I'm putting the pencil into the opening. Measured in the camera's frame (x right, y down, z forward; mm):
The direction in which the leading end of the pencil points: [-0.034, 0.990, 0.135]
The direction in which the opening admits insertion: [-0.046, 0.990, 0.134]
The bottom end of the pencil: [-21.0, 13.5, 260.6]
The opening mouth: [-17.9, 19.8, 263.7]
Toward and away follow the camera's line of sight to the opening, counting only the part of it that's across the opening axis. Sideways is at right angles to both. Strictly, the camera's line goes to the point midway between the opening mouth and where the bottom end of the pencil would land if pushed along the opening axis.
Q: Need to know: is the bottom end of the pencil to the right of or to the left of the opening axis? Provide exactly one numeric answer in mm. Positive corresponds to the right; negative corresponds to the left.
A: -3.5
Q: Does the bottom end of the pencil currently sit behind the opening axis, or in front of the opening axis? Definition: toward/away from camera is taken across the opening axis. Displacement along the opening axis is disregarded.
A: in front
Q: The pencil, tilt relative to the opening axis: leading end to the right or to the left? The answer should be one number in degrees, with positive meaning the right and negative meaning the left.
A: 1
